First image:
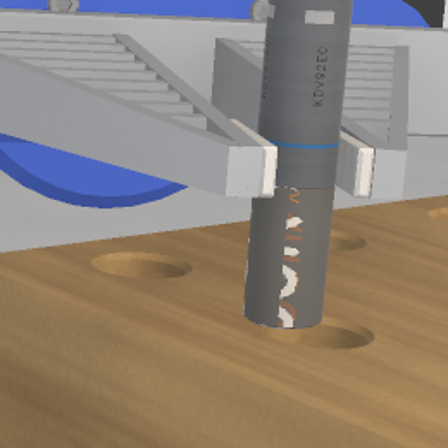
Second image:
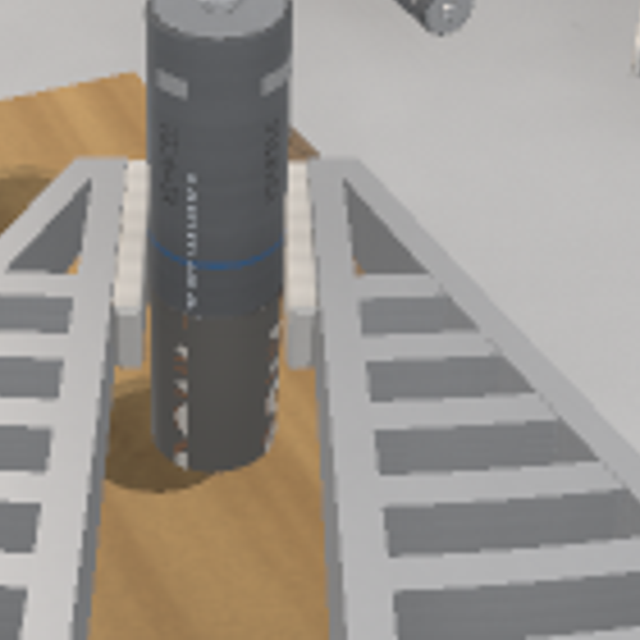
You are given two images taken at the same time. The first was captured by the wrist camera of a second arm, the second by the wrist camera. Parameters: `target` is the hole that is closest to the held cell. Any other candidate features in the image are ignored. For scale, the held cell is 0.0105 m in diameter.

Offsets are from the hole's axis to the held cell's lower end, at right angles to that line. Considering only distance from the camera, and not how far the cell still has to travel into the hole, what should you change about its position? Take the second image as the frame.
Move it farther from the camera
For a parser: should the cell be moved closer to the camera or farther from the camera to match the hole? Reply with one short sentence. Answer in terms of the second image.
It should be moved farther from the camera.
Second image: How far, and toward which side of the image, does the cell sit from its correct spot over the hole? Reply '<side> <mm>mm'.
right 4.7mm
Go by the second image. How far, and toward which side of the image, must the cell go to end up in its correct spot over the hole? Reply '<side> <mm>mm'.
left 4.7mm
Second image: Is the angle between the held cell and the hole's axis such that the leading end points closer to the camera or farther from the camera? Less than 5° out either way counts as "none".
none
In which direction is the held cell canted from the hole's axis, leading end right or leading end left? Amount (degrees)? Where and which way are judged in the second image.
0.0°
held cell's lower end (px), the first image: (282, 318)
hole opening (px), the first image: (318, 331)
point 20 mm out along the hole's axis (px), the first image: (333, 182)
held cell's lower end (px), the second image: (213, 432)
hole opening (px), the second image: (158, 432)
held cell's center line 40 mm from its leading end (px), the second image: (218, 49)
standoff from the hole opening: 0.15 cm
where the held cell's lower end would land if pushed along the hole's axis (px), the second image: (213, 443)
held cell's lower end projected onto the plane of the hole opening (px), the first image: (281, 329)
